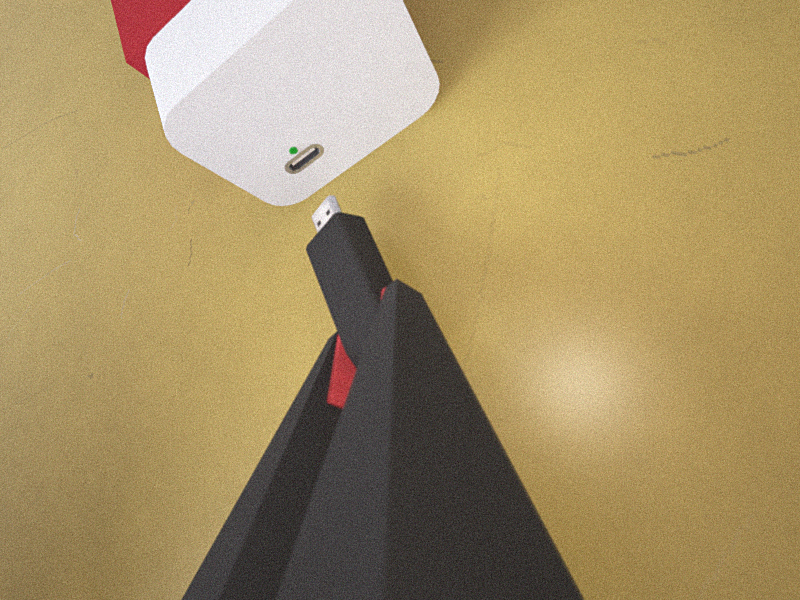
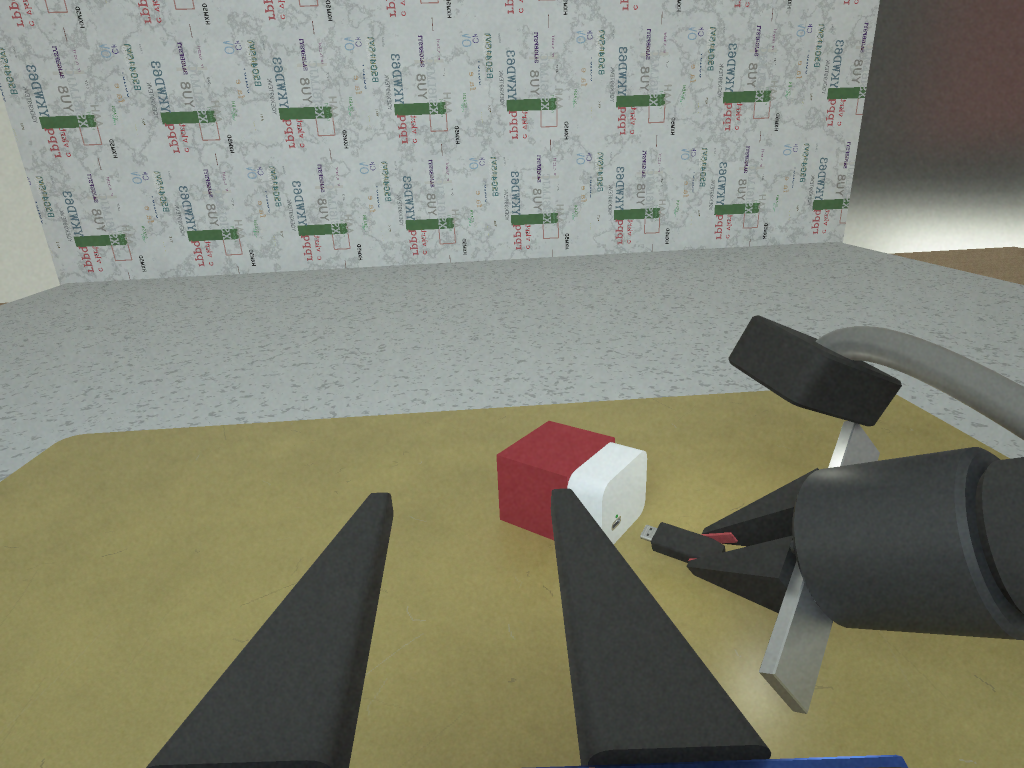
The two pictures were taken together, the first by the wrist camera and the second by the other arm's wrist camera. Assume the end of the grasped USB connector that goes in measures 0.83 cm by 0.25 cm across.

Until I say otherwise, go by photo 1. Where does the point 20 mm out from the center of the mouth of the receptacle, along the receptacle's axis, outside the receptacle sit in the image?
(332, 226)
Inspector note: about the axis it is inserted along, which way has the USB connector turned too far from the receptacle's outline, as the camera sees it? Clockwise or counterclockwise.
counterclockwise
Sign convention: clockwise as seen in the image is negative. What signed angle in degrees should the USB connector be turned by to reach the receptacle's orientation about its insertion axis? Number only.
-21.2
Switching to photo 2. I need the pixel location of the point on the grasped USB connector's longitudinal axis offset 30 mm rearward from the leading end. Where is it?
(703, 551)
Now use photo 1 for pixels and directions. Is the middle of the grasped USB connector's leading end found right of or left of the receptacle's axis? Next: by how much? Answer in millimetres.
left, 0.3 mm
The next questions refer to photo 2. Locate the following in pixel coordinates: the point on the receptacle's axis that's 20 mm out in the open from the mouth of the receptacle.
(653, 535)
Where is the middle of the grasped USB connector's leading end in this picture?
(643, 531)
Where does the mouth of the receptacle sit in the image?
(616, 523)
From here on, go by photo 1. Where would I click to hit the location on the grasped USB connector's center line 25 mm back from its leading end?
(364, 303)
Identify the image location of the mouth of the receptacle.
(304, 159)
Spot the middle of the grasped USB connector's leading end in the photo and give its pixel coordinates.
(323, 207)
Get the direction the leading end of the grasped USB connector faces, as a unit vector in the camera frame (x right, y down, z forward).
[-0.39, -0.85, 0.34]
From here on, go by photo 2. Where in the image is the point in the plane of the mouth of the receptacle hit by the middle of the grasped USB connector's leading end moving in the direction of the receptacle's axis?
(616, 522)
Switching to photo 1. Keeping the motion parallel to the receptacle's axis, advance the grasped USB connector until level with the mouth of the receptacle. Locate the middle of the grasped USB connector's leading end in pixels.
(302, 157)
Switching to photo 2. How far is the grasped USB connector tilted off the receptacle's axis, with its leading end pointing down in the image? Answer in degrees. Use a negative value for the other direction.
0.0
